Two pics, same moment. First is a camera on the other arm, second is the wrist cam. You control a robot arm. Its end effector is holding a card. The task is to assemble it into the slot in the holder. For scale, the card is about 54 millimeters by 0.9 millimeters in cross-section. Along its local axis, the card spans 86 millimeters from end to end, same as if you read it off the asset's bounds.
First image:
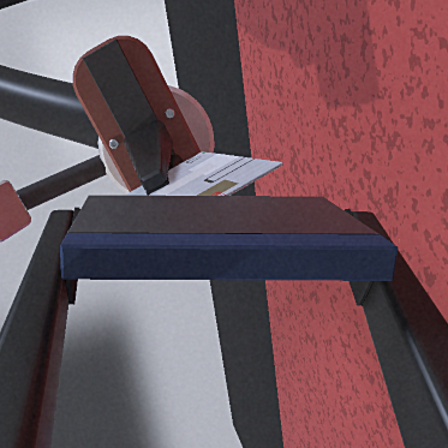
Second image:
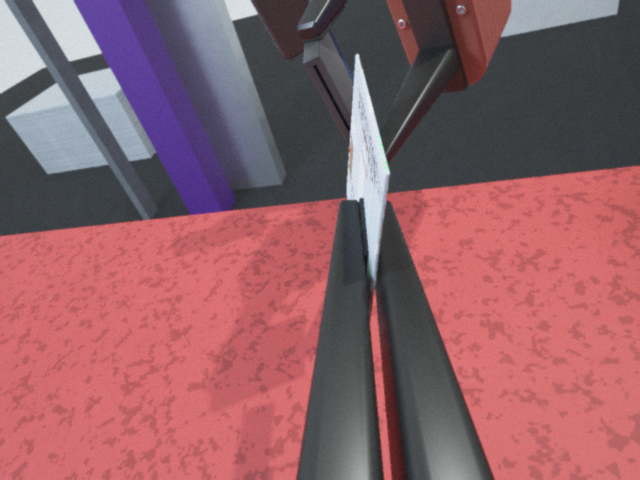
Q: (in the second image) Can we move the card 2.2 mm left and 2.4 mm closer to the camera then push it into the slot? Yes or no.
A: No. That move goes the wrong way. Tilt the card's tail end 11 degrees farther from the camera, pivoting on its tip. Twist it 28 degrees counterclockwise, as seen from its tail end. Move the card 2.2 mm left and 2.4 mm farther from the camera. Then push it straight in.
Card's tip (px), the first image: (197, 212)
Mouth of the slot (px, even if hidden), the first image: (205, 208)
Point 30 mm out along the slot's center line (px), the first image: (196, 186)
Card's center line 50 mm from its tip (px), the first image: (163, 192)
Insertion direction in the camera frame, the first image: [0.00, 0.30, -0.95]
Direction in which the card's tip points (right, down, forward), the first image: [0.17, 0.21, -0.96]
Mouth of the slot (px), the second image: (346, 124)
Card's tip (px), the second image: (352, 128)
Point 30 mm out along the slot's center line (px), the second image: (349, 172)
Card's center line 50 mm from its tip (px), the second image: (361, 197)
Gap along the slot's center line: 7.2 mm
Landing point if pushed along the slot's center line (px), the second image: (351, 118)
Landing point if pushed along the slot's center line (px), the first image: (199, 219)
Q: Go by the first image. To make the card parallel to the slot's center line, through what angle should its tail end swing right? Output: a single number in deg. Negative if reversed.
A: 9
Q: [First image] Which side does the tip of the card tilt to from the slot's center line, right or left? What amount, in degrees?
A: Right, 9 degrees
